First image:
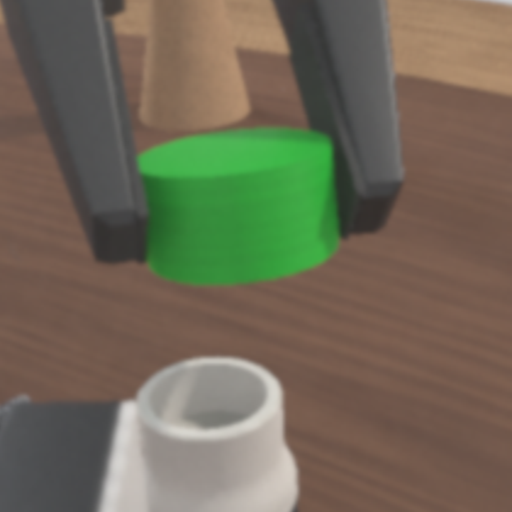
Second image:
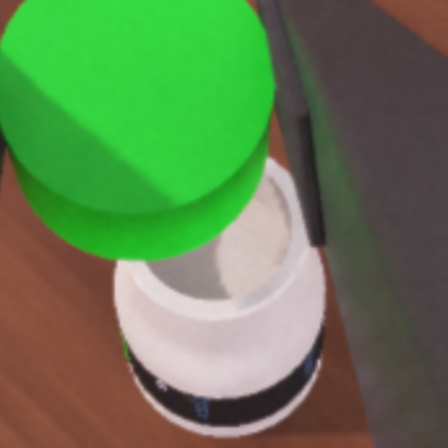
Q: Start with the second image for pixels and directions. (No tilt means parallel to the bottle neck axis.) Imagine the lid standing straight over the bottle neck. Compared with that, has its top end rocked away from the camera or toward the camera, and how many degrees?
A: Toward the camera, 8 degrees.
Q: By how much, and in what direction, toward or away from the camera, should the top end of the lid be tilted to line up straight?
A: 8° away from the camera
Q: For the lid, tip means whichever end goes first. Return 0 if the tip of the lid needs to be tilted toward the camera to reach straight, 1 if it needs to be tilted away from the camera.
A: 0
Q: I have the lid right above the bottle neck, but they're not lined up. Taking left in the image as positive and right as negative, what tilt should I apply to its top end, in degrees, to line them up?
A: 2°
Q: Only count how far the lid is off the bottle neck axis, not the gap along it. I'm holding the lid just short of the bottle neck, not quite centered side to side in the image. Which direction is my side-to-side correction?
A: Rightward.
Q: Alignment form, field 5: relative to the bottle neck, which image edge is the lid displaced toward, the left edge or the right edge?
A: Left edge
